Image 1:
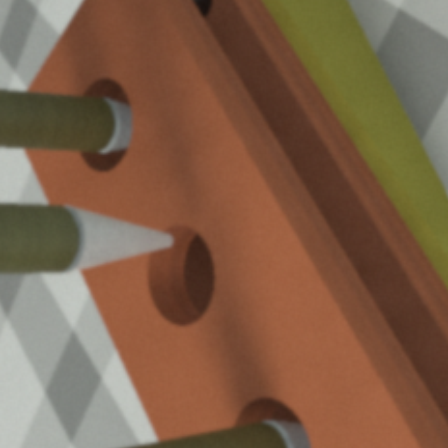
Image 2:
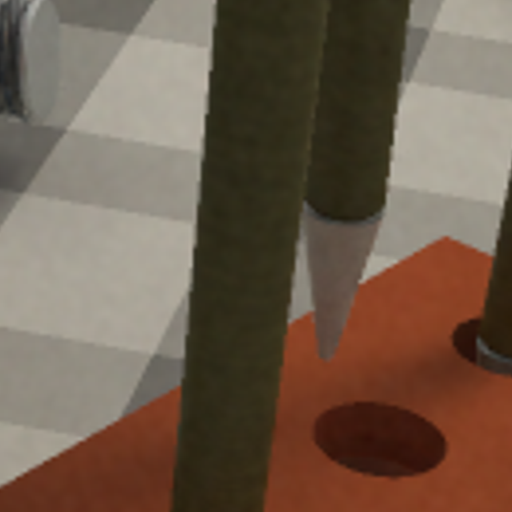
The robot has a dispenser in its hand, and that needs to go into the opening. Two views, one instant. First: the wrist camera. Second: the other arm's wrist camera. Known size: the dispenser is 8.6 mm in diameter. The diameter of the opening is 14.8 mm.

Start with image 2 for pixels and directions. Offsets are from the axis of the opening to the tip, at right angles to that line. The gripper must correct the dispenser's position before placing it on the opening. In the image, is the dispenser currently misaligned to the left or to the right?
To the left
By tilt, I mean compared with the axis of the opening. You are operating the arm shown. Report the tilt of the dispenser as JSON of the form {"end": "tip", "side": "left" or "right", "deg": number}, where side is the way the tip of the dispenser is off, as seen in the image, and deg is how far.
{"end": "tip", "side": "right", "deg": 2}
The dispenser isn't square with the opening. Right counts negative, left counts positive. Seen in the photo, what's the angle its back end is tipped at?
2°
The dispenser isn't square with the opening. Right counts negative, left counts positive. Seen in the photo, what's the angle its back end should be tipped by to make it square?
-2°
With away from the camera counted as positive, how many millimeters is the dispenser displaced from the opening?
3.3 mm
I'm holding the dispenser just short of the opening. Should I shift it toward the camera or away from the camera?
I should shift it toward the camera.
